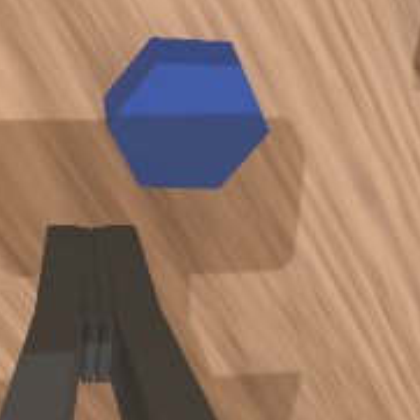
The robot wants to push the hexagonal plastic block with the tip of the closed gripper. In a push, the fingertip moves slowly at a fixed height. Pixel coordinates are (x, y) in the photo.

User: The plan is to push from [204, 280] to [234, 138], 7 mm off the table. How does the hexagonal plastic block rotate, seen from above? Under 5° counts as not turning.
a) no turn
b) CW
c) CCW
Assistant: c
